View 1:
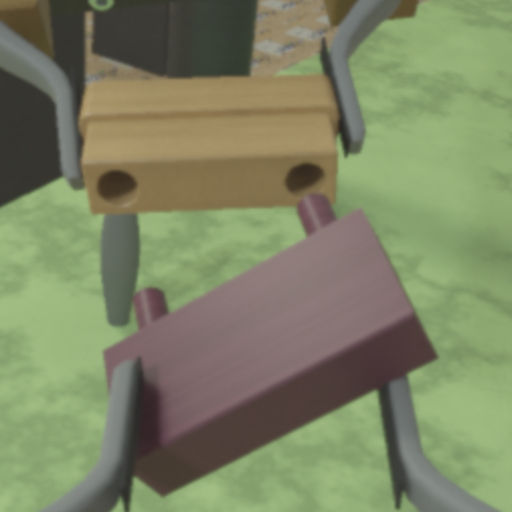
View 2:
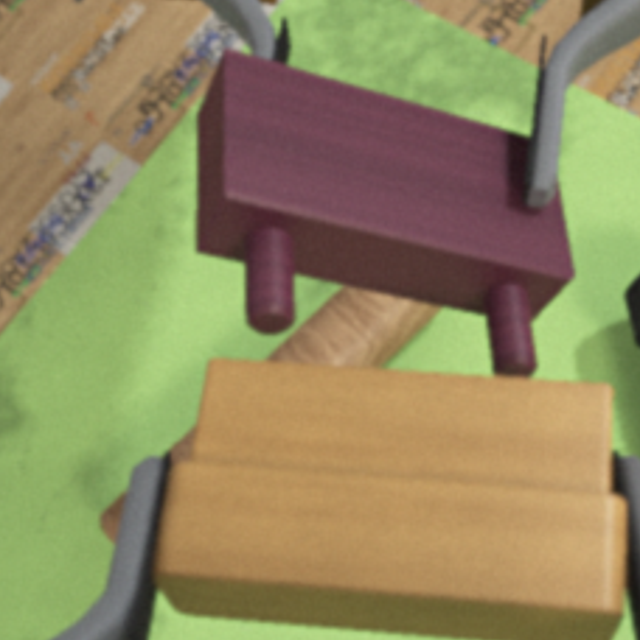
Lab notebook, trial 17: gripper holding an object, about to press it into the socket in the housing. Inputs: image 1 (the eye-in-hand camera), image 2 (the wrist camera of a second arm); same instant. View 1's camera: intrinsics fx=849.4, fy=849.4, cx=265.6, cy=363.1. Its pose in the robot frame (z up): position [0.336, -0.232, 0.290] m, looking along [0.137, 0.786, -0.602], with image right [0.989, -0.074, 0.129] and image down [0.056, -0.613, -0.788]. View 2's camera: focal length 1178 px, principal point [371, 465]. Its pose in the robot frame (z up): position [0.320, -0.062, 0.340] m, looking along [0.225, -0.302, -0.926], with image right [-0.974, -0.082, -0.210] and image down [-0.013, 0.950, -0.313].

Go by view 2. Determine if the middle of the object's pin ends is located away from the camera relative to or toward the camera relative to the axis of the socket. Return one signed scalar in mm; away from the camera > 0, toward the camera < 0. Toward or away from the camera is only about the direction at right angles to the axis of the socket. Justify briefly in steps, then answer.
View 2: leading end at [398, 349], socket at [408, 392]
View 1: leading end at [228, 251], socket at [212, 184]
Let g be the gap along the axis, d the offset away from view 2's camera, and s the offset to the right in view 2
s ≈ -1.5 mm
In view 2 it looks 4.6 mm out along the axis: 0.88 g - 0.47 d = 4.6
In view 1 it looks 10.5 mm out along the axis: 0.54 g + 0.84 d + 0.1 s = 10.5
Solving: g = 8.9 mm, d = 6.9 mm
Answer: +6.9

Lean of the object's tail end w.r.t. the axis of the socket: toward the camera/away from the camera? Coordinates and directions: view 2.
away

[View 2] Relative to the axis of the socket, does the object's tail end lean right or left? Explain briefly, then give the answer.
Leading end at [398, 349]
30 mm back along its center line: [381, 148]
If it were straight, that would be at [422, 137]
The difference has a component of 40.1 px left
At about 8.14 px/mm, that's 40.1 / 8.14 = 4.9 mm
Its tail end leans asin(4.9 / 30) = 9° that way, so its leading end points right
Answer: left

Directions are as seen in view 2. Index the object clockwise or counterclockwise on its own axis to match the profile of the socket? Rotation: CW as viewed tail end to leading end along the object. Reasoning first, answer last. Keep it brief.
Across its leading end, its midline runs from [247, 319] to [535, 377]
Matched to the socket, that would run from [240, 362] to [557, 337]
So it's rolled about 27° counterclockwise
Answer: clockwise

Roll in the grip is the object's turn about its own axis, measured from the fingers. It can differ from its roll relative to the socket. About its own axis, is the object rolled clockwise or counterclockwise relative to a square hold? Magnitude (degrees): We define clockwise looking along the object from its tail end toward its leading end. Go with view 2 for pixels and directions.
counterclockwise, 27°

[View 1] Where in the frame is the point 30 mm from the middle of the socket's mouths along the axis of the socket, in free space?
[215, 306]

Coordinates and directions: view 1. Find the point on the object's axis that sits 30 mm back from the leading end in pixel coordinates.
[272, 392]

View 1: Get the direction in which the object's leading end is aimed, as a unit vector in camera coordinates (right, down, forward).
[-0.23, -0.72, 0.65]

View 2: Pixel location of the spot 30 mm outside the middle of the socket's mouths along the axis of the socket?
[433, 160]

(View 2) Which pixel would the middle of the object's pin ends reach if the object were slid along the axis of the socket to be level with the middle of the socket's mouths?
[390, 420]

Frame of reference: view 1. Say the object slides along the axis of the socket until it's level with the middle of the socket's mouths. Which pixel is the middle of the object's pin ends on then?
[227, 219]

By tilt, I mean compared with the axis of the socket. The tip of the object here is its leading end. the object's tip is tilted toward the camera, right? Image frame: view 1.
yes

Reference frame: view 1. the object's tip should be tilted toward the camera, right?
no

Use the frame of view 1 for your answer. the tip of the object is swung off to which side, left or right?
left

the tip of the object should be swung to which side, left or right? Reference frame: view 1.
right
